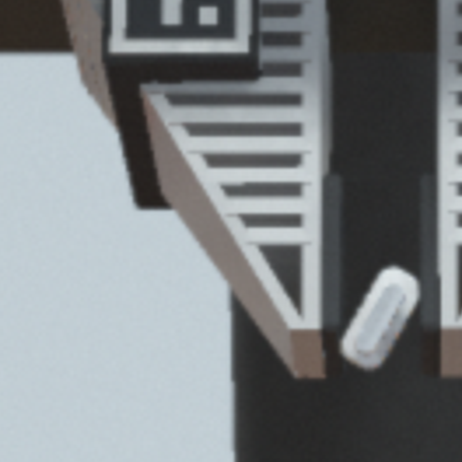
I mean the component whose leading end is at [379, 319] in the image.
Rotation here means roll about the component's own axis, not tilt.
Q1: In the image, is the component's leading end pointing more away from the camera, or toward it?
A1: toward

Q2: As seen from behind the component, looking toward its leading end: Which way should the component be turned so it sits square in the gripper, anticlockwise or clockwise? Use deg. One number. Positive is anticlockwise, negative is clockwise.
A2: -30.5

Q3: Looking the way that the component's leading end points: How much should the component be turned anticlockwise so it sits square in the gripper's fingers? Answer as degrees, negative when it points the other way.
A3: -30.5
